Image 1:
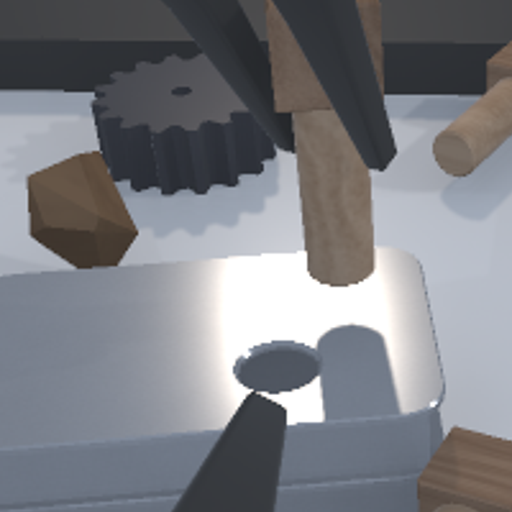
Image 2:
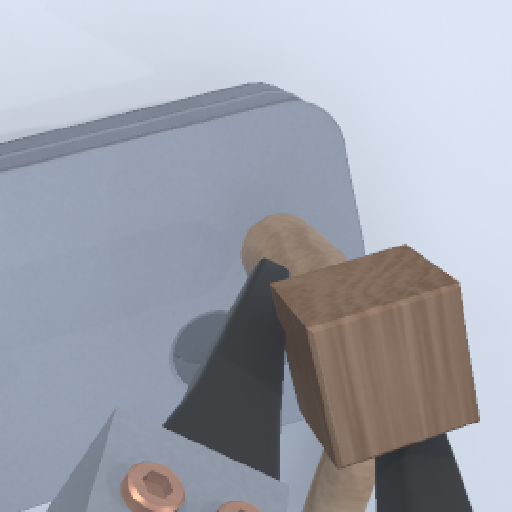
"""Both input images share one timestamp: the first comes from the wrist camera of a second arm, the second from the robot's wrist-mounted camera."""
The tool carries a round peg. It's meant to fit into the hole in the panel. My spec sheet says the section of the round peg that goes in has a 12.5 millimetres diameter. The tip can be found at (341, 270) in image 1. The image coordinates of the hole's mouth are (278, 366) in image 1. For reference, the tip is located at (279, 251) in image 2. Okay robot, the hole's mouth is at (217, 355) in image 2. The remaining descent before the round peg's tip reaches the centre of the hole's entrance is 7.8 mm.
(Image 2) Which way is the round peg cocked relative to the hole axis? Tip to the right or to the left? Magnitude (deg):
0 deg
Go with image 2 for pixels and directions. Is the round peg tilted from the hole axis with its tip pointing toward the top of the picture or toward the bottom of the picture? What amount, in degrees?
0 deg
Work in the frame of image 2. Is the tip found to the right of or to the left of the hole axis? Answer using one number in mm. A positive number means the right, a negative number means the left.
9.2
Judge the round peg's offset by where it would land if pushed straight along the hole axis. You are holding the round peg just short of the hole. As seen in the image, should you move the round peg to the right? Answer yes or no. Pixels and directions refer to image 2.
No
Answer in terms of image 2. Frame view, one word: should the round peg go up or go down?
down
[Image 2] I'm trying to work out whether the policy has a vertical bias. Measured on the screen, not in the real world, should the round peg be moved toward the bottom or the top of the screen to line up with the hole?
Bottom
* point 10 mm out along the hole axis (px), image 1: (272, 319)
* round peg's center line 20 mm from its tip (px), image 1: (333, 170)
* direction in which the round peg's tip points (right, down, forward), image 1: [0.02, 0.74, 0.68]
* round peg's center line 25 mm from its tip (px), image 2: (326, 301)
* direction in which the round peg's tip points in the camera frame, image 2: [-0.31, -0.33, 0.89]
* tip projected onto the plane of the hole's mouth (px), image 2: (267, 238)
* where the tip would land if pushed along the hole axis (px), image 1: (344, 306)
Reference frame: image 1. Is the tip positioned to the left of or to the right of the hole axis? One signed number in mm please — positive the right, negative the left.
12.9
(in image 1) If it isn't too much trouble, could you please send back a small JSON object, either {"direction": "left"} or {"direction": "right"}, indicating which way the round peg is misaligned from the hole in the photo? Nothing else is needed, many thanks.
{"direction": "right"}
